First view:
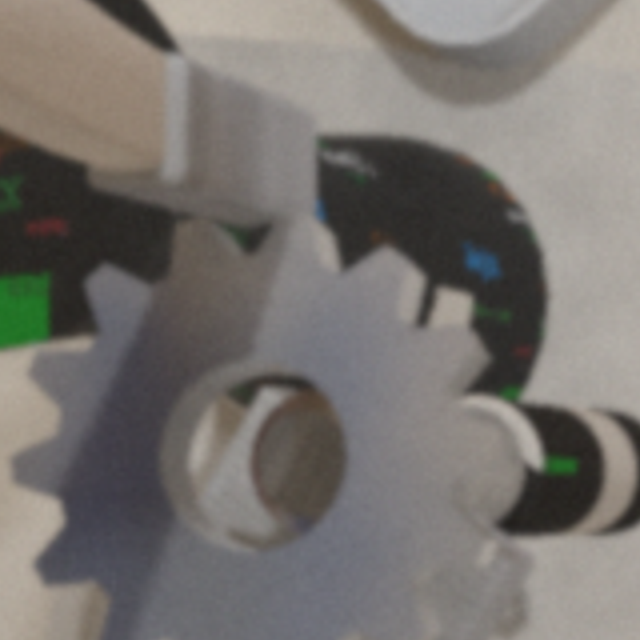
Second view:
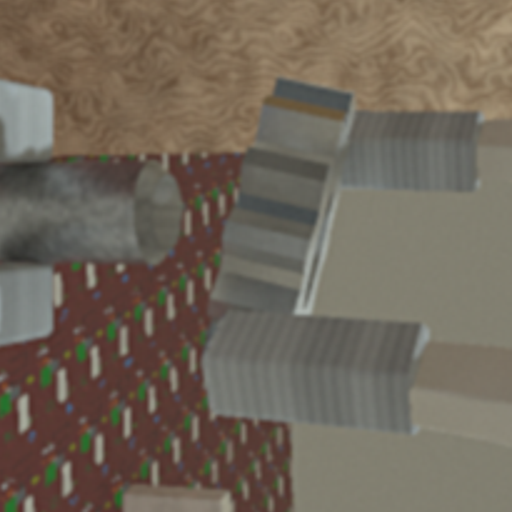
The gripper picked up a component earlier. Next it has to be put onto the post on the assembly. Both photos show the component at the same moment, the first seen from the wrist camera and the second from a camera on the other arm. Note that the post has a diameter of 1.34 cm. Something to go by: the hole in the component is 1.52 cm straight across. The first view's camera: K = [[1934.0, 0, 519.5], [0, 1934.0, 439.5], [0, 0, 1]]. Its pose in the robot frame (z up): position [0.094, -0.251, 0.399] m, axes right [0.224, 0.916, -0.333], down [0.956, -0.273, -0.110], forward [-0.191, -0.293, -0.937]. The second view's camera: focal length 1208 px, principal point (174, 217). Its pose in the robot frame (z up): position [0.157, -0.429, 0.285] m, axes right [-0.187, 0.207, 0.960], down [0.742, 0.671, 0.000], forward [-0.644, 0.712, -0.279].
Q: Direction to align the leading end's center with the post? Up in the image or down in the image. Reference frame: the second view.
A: up

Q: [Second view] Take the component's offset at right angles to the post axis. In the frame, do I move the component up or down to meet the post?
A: up

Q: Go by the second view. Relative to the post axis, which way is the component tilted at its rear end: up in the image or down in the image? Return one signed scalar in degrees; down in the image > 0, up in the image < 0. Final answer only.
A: +13

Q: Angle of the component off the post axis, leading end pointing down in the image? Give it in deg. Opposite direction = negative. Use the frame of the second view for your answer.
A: -13

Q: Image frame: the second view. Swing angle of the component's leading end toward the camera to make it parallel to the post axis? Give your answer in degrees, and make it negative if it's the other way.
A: -11

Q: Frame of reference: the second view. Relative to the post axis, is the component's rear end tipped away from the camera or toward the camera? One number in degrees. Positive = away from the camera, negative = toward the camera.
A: +11

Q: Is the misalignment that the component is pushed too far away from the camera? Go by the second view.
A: Yes

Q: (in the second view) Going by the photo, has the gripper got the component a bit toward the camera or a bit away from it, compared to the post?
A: A bit away from the camera, 1 mm.
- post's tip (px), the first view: (304, 462)
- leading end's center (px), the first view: (278, 462)
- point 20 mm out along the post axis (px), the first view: (183, 458)
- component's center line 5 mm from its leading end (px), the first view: (265, 459)
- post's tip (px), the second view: (167, 212)
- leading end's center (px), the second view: (245, 232)
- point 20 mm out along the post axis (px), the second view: (321, 212)
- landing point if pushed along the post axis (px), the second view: (172, 232)
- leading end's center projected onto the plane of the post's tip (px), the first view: (333, 464)

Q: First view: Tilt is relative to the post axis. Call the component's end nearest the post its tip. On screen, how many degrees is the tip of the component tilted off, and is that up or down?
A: 3°, down

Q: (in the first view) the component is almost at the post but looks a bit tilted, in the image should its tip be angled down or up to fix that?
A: its tip should be angled up.
